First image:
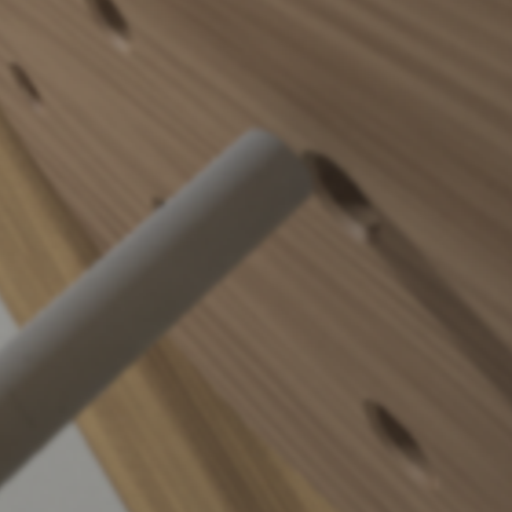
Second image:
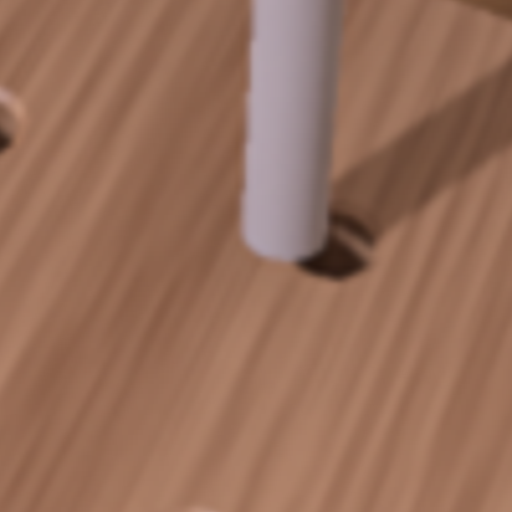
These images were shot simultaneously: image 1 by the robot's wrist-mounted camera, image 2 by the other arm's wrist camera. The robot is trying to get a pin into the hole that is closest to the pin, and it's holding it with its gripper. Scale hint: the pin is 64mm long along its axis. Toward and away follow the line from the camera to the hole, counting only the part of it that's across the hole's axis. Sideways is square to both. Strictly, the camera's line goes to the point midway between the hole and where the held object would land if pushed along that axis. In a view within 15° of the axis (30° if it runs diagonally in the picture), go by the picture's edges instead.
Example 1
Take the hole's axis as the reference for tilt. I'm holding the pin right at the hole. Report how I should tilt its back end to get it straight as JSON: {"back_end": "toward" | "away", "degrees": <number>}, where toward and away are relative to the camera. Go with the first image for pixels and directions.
{"back_end": "away", "degrees": 10}
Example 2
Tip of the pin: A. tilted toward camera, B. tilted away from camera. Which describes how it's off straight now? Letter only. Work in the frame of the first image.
B
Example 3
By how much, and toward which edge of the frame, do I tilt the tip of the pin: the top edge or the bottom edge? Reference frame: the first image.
6° toward the bottom edge
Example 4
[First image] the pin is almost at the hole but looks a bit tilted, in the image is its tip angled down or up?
its tip is angled up.
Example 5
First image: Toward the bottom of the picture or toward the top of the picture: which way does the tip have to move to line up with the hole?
Down
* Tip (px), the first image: (277, 165)
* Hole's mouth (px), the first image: (340, 196)
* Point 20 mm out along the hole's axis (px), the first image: (165, 320)
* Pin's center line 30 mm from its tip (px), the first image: (41, 379)
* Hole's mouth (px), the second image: (333, 239)
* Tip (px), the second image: (284, 232)
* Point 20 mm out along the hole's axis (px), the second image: (350, 93)
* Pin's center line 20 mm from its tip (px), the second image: (296, 50)
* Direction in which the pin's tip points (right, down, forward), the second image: [-0.01, 0.73, 0.68]
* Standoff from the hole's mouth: 0.003 m
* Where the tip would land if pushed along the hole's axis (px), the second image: (282, 254)
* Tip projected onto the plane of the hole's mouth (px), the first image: (304, 146)
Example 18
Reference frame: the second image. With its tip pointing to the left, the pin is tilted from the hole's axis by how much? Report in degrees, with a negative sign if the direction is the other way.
-1
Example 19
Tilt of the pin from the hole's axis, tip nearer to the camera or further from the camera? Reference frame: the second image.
Nearer
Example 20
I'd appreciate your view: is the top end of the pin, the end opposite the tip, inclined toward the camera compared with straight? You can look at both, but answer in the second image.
No
